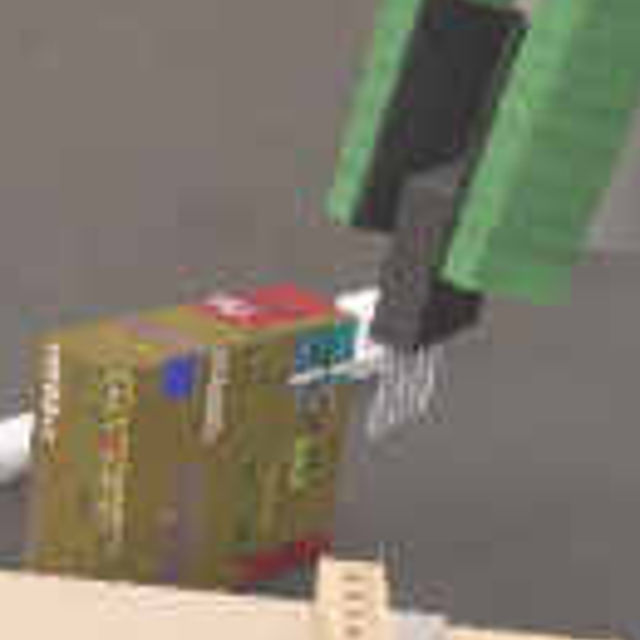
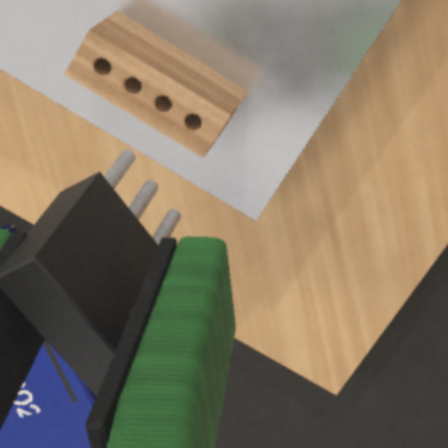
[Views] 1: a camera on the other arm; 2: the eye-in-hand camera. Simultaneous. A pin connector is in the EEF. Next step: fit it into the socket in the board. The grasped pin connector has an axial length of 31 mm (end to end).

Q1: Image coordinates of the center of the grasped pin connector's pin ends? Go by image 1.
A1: (398, 420)
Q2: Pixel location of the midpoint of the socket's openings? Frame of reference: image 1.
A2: (354, 603)
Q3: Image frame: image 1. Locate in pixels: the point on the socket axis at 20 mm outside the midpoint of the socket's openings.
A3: (376, 454)
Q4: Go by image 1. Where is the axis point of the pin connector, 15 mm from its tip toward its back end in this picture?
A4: (429, 305)
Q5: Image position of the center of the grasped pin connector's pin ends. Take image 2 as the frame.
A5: (162, 201)
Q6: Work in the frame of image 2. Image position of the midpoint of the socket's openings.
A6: (147, 95)
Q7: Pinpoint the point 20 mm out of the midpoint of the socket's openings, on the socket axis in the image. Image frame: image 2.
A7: (102, 140)
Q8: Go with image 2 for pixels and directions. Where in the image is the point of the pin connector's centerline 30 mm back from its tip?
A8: (79, 333)
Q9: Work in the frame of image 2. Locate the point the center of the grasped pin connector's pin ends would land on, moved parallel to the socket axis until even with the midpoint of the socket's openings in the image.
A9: (200, 149)
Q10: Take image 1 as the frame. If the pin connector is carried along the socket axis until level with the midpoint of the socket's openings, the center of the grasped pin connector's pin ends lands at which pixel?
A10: (375, 567)
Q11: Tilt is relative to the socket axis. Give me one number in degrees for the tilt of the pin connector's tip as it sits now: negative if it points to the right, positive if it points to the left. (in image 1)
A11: +7°
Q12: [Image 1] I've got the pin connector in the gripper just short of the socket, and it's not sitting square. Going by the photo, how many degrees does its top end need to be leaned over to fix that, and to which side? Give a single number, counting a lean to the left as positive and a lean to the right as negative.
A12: 7°
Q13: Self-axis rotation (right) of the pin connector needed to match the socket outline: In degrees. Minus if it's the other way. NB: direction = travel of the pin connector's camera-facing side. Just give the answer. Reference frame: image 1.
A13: +27
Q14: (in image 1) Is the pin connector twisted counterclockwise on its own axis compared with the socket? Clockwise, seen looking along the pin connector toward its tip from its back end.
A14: No
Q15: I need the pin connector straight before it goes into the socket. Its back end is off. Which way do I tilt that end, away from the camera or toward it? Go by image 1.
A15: Toward the camera.
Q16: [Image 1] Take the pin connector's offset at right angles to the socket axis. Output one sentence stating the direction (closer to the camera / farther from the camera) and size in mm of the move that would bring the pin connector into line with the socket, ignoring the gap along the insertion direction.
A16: Move it 11 mm closer to the camera.
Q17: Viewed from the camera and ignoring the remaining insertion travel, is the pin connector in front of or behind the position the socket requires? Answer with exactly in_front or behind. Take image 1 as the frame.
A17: behind
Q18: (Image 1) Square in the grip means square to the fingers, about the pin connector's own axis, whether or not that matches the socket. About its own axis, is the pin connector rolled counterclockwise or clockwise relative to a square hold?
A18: Counterclockwise
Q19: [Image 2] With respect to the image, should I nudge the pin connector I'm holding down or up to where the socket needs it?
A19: up
